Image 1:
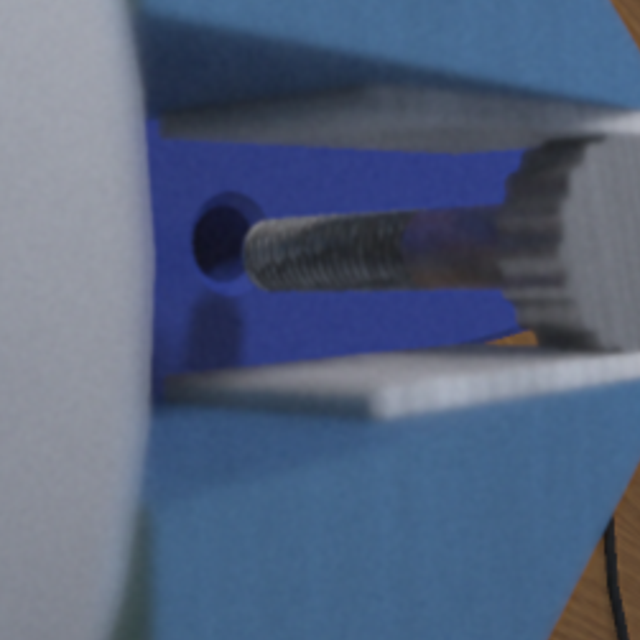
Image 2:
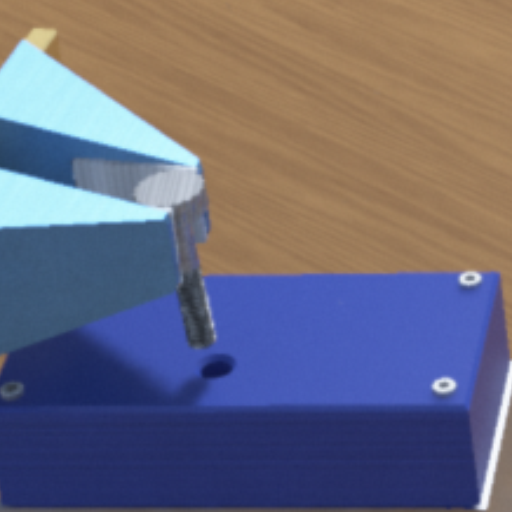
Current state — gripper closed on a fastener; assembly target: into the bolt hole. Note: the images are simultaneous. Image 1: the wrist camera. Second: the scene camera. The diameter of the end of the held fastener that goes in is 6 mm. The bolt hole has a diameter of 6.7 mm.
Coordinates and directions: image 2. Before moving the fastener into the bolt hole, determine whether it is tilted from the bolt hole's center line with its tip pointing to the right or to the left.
right

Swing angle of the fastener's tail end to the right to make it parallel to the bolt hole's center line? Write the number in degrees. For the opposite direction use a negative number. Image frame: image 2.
2

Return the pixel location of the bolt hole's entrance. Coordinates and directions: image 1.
(231, 243)

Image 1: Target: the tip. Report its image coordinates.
(269, 255)

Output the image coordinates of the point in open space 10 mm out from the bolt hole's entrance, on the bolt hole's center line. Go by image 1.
(310, 240)

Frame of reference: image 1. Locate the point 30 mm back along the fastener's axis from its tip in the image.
(550, 244)

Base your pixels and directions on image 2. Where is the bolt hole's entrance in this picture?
(215, 366)

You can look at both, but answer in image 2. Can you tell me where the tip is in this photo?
(202, 342)

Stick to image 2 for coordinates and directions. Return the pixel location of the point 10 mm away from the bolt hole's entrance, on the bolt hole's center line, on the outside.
(208, 325)

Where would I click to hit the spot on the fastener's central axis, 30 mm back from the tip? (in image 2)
(175, 217)

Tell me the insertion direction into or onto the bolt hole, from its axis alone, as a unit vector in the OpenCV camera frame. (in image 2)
[0.11, 0.84, 0.53]

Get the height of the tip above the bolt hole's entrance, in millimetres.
6.6 mm

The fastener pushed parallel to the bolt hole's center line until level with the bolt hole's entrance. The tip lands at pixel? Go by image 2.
(206, 368)

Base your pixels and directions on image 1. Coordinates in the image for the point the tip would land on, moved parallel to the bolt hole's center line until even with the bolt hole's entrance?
(218, 257)
